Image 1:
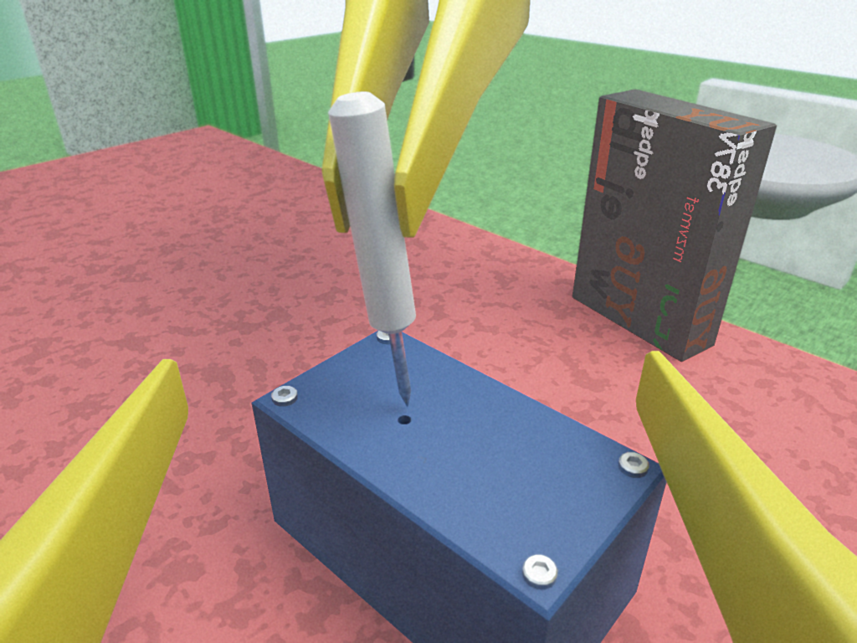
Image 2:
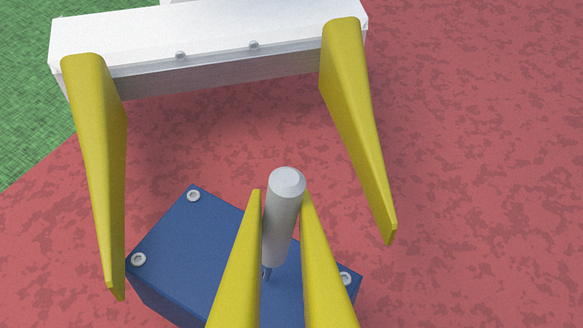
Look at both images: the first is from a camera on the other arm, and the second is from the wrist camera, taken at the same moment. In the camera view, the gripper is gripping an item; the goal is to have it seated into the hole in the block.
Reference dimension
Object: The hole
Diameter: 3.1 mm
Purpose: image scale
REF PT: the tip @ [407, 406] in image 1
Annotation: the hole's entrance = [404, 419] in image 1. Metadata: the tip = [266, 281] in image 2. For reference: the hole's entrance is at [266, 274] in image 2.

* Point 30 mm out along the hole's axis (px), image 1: [400, 302]
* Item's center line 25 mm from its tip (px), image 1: [390, 309]
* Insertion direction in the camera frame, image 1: [0.00, 0.84, 0.54]
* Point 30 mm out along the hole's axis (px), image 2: [263, 236]
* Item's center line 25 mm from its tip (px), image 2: [272, 251]
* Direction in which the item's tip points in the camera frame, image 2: [-0.13, 0.59, 0.80]
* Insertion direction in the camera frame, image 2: [-0.01, 0.59, 0.80]
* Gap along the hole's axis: 1.2 mm
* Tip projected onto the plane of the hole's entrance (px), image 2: [266, 283]
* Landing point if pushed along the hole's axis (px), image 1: [407, 410]
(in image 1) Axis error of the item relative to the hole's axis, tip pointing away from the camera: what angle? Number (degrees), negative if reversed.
-2
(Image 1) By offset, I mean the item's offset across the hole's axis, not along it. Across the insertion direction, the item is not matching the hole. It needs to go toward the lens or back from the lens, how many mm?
Toward the lens, 3.2 mm.
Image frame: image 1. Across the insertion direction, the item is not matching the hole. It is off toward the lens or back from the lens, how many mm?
Back from the lens, 3.2 mm.
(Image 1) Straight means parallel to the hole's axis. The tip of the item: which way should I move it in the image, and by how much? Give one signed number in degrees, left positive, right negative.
6°
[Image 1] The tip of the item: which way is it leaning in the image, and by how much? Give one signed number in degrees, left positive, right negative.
-6°
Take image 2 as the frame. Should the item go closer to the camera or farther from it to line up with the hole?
Farther
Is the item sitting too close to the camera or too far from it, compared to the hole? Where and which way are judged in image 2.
Too close
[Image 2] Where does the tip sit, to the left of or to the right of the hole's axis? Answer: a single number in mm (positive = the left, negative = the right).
+0.3
